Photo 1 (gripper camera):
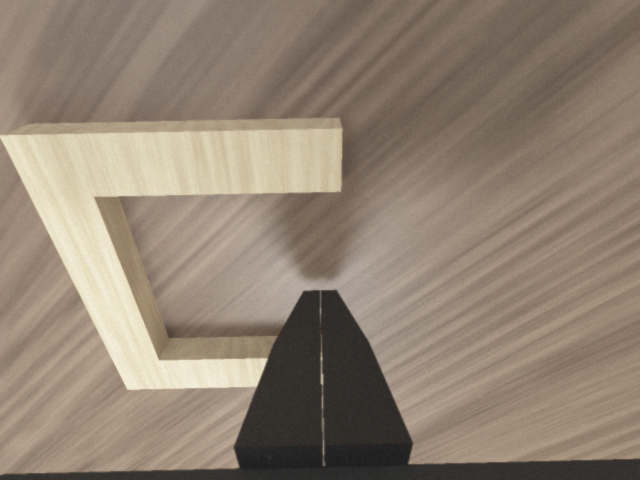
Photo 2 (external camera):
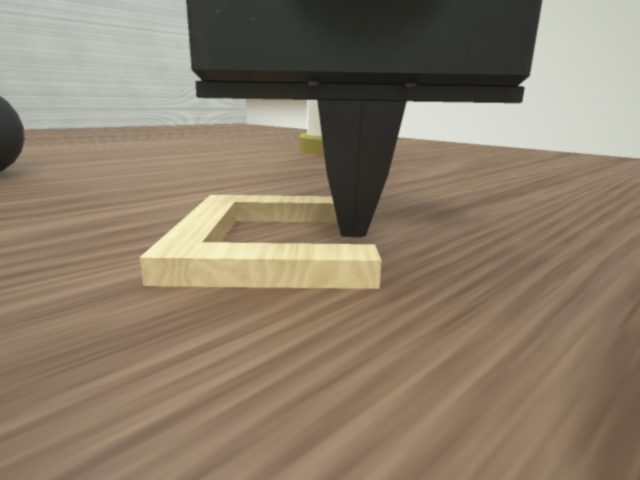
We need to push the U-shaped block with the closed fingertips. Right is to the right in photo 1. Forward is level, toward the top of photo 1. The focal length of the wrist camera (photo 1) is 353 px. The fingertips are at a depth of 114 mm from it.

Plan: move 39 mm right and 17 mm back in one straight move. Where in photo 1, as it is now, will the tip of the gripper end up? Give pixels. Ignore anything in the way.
[432, 330]

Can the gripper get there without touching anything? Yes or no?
Yes

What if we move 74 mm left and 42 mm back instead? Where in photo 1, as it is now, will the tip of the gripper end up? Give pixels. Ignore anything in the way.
[125, 379]

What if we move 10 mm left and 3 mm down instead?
[289, 288]
